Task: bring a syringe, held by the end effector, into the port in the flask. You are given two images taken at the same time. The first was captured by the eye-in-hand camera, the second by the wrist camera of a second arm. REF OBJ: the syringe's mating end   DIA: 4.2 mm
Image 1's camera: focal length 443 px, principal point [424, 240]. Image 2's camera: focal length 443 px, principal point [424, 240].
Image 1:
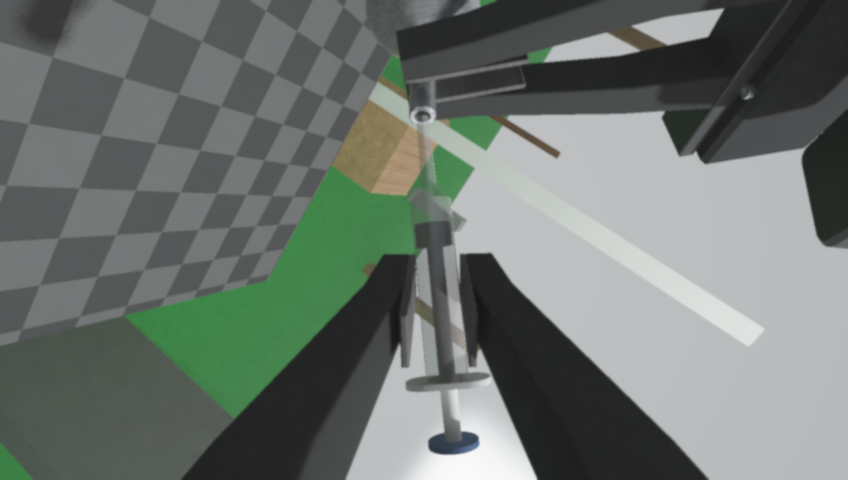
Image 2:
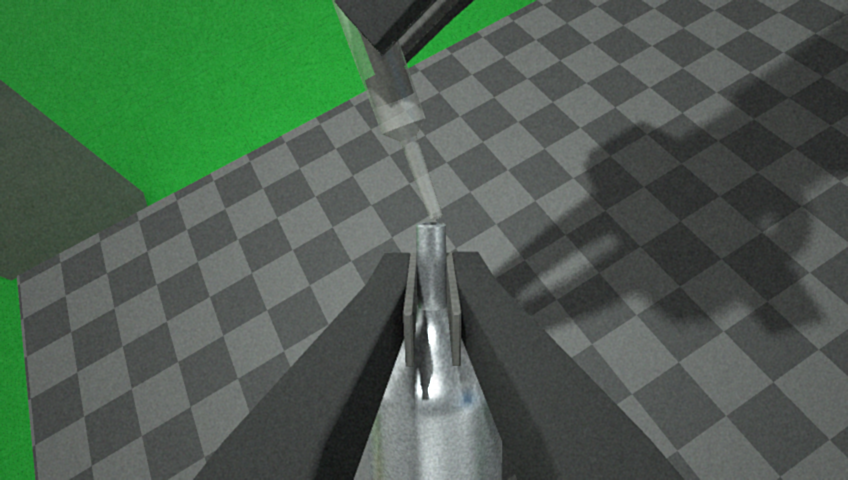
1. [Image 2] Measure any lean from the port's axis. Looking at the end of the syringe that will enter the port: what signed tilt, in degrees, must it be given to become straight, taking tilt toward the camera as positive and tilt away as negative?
4°
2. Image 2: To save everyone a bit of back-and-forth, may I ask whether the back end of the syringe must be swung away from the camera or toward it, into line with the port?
Away
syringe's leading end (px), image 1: [422, 117]
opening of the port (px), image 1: [422, 116]
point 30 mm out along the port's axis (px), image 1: [422, 211]
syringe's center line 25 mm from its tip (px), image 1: [430, 207]
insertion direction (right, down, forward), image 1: [0.00, -0.91, 0.42]
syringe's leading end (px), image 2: [436, 217]
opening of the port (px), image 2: [430, 223]
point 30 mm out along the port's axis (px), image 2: [428, 97]
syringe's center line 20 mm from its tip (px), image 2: [408, 139]
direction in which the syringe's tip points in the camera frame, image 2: [0.34, 0.91, 0.22]
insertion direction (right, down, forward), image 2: [0.02, 0.98, 0.18]
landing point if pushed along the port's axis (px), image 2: [436, 223]
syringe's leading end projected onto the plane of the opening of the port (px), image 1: [422, 113]
